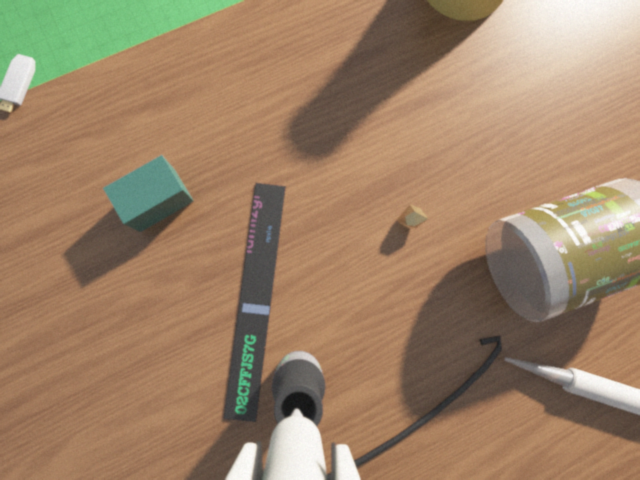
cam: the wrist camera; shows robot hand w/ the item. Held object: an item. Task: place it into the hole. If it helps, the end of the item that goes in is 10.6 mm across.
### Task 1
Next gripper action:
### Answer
It's lined up and straight, so slide it straight in.
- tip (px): [296, 412]
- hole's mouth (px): [298, 410]
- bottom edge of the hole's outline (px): [298, 429]
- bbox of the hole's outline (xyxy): [280, 391, 316, 428]
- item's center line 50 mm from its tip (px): [295, 449]
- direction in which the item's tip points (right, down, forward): [-0.04, 0.15, 0.99]
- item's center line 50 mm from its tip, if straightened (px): [295, 449]
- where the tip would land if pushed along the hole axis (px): [296, 409]
